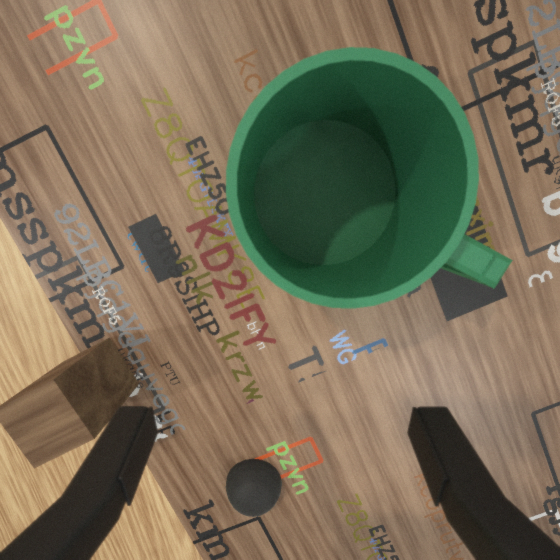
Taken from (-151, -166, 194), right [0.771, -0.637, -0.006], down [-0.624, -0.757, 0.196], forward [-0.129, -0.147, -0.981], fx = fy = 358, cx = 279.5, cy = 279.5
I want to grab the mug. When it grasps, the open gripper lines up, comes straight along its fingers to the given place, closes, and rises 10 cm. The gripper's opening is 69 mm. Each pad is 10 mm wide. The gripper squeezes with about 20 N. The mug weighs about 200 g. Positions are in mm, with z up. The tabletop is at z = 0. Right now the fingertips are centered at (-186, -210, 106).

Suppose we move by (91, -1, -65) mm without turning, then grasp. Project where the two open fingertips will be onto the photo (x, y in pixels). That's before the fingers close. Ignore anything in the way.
(369, 205) and (535, 205)

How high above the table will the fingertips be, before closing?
41 mm

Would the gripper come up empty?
No.

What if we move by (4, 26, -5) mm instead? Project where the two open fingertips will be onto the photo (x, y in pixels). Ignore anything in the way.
(105, 334) and (358, 334)

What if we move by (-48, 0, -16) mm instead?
(68, 474) and (275, 474)
